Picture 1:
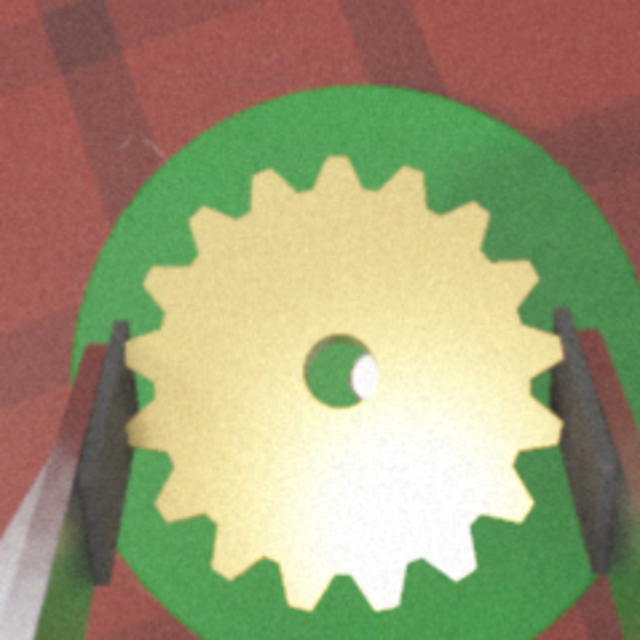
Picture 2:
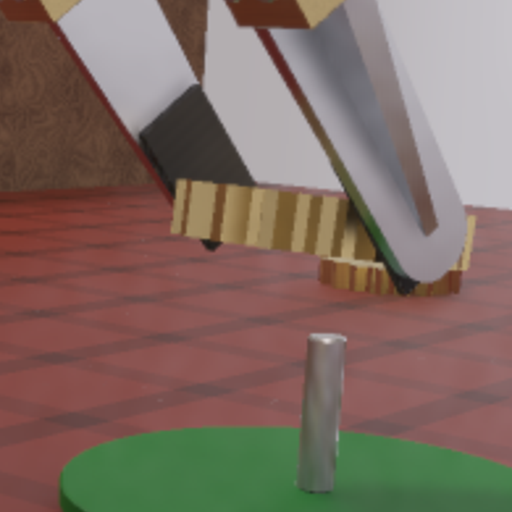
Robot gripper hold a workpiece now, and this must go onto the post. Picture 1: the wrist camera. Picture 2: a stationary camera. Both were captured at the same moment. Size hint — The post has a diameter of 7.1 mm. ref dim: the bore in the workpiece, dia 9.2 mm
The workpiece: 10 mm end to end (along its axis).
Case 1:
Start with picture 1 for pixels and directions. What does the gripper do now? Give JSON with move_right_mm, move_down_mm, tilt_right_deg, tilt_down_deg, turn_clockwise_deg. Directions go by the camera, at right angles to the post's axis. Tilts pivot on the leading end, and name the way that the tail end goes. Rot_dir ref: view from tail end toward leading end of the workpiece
{"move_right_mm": 4.5, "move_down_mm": -0.2, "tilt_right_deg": 2, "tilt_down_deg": 6, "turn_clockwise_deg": 0}
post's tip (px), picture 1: [375, 378]
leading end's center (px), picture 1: [342, 379]
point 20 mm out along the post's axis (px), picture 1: [379, 378]
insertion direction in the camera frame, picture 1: [0.04, 0.24, 0.97]
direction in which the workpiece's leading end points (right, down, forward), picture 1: [0.07, 0.34, 0.94]
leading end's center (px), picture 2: [317, 251]
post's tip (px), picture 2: [327, 336]
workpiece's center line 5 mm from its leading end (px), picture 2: [321, 223]
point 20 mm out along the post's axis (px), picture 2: [336, 225]
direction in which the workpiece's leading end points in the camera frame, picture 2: [-0.12, 0.98, 0.17]
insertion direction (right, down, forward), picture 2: [-0.05, 0.97, 0.25]
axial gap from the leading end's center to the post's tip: 14.8 mm
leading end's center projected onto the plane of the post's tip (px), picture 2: [311, 331]
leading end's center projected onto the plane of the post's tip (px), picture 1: [342, 379]
